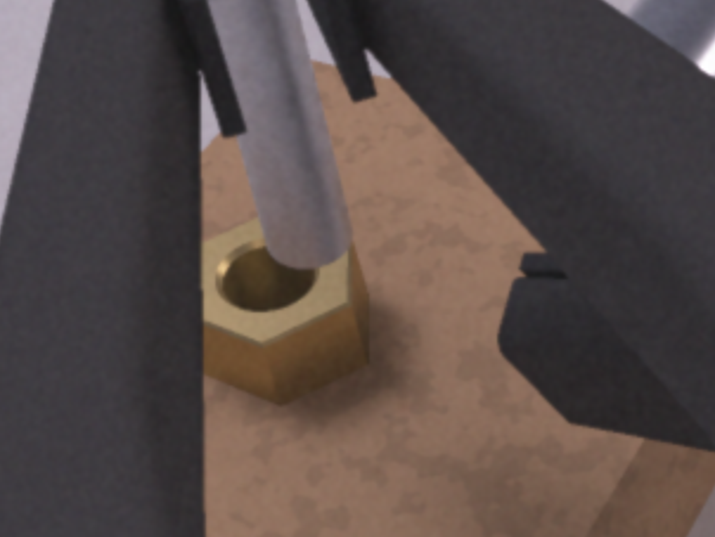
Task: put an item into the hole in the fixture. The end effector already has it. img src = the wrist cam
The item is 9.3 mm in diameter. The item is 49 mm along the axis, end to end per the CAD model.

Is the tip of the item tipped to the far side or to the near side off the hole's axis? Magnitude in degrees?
3° to the far side

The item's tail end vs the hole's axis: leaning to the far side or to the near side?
Near side

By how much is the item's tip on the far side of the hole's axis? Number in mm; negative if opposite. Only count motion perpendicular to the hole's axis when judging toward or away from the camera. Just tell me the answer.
-15.3

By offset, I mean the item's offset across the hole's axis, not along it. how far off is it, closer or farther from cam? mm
closer, 15.3 mm

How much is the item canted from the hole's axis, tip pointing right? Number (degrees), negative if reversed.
-1
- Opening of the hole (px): (266, 273)
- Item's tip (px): (309, 236)
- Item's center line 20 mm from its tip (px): (271, 92)
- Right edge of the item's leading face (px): (352, 226)
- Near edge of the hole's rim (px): (276, 306)
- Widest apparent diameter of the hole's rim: 94 px
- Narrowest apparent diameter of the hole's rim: 65 px
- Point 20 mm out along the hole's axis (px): (225, 141)
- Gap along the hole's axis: 16.9 mm
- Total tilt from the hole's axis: 3°
